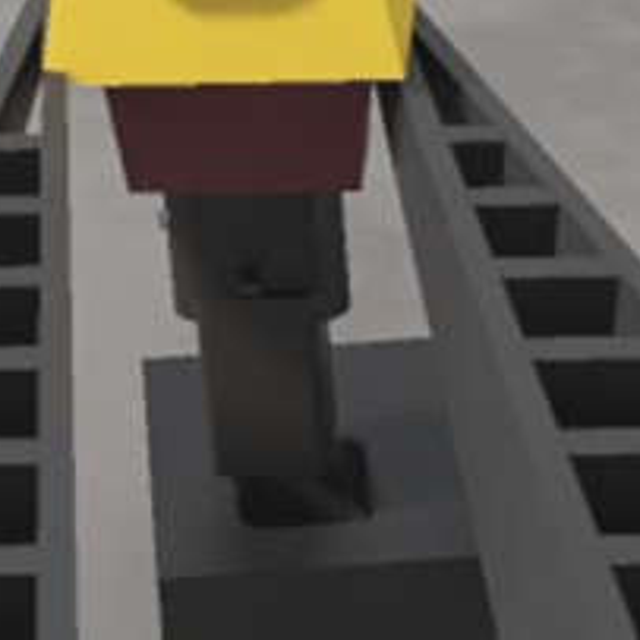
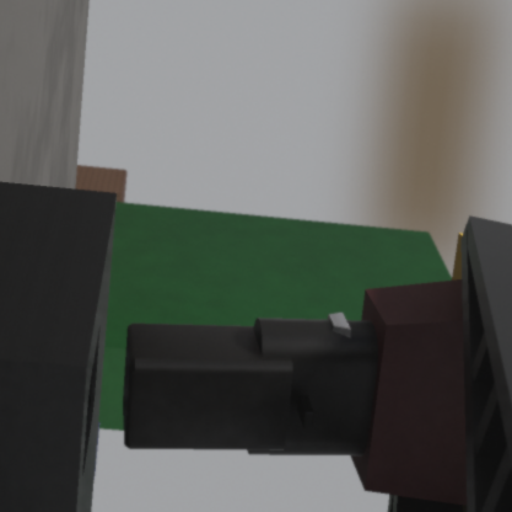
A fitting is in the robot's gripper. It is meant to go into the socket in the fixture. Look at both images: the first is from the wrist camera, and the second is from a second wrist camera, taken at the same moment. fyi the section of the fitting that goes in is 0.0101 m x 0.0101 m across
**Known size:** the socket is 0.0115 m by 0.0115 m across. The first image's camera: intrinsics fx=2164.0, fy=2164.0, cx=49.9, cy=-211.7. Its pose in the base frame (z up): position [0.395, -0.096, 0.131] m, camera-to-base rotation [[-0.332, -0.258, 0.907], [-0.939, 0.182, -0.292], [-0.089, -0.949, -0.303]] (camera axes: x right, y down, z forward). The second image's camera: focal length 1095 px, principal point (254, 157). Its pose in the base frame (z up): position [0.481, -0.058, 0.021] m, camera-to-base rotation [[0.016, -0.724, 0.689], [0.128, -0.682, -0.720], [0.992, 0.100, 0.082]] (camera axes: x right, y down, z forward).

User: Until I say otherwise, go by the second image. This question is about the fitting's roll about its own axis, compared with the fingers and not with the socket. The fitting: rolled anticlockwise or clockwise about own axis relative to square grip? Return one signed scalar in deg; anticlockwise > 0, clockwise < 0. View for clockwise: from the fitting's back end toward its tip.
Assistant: -12

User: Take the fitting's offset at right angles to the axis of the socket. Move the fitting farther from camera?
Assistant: Yes

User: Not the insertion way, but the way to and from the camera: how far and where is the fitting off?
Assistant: 1.5 mm too close to the camera

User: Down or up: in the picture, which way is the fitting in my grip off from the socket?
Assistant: up

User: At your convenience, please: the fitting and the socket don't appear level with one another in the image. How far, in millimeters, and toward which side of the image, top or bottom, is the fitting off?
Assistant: Toward the top, 1.9 mm

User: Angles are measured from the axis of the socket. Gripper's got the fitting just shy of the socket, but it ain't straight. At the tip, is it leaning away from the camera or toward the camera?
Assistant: Toward

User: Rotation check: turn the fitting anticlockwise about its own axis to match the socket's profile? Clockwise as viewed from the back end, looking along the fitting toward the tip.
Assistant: Yes

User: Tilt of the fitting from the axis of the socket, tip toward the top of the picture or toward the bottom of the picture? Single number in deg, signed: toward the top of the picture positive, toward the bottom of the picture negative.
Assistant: -4

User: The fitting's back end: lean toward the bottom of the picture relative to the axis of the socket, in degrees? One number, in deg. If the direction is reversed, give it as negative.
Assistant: -4
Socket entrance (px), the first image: (304, 480)
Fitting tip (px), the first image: (274, 448)
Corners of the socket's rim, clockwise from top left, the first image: (232, 445), (362, 436), (380, 517), (242, 527)
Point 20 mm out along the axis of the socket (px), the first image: (291, 276)
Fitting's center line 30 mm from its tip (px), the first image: (245, 119)
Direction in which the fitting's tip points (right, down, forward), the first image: [0.10, 0.97, 0.22]
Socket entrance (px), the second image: (91, 399)
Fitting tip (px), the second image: (126, 384)
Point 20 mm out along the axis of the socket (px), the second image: (280, 415)
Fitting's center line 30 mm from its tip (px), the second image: (405, 389)
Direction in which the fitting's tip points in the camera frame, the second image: [-0.99, -0.05, -0.15]
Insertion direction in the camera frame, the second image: [-0.99, -0.10, -0.08]
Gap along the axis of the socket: 3.4 mm
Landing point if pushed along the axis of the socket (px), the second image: (92, 381)
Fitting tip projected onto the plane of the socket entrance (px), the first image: (276, 482)

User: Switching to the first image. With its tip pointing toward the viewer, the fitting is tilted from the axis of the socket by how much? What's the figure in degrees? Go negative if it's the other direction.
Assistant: +5

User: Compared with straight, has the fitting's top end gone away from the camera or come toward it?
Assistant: Away
